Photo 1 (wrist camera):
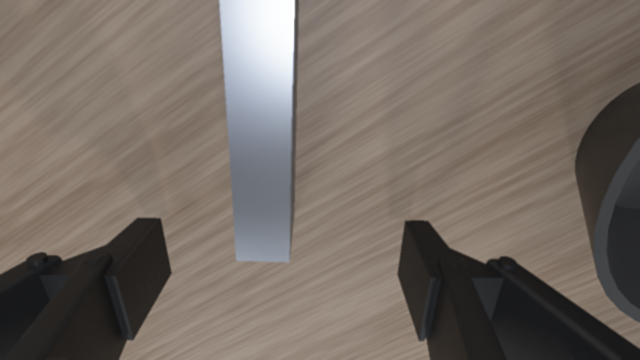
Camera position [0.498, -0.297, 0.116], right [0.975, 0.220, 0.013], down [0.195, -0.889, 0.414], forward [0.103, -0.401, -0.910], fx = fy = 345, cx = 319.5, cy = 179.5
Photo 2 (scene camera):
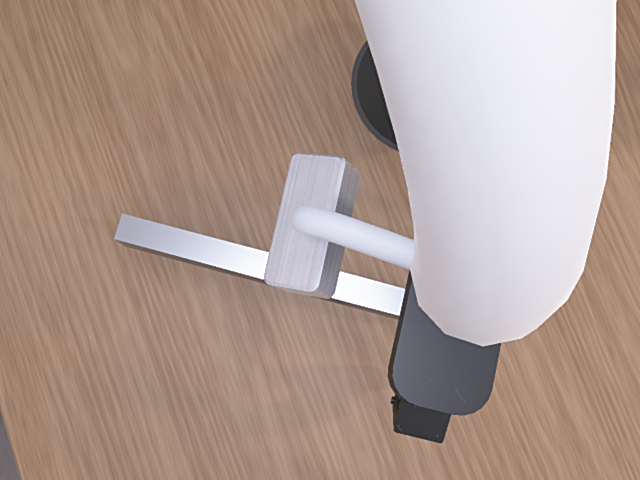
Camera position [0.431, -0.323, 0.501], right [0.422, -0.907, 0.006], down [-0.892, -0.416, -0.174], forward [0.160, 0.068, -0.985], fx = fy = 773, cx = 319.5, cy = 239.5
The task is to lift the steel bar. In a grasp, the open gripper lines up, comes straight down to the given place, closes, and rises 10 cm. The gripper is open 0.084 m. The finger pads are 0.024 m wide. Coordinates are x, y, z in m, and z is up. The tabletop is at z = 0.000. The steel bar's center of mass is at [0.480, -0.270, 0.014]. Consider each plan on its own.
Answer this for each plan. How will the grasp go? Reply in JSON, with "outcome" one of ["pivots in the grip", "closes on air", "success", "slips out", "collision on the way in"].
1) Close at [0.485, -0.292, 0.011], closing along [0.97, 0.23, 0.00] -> {"outcome": "success"}
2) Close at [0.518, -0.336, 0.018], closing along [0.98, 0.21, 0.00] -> {"outcome": "collision on the way in"}
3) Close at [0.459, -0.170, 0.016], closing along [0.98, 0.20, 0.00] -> {"outcome": "pivots in the grip"}
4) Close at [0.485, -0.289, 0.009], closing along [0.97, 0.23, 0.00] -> {"outcome": "success"}
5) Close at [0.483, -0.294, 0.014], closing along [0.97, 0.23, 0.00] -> {"outcome": "success"}
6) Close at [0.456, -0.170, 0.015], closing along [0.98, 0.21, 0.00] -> {"outcome": "pivots in the grip"}
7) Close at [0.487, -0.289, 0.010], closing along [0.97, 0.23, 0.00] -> {"outcome": "success"}
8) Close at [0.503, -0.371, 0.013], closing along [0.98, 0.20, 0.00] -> {"outcome": "pivots in the grip"}
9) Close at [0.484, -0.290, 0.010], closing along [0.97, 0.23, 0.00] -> {"outcome": "success"}
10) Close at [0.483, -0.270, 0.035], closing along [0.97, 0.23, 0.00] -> {"outcome": "closes on air"}
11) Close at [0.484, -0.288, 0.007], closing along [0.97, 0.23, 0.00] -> {"outcome": "success"}
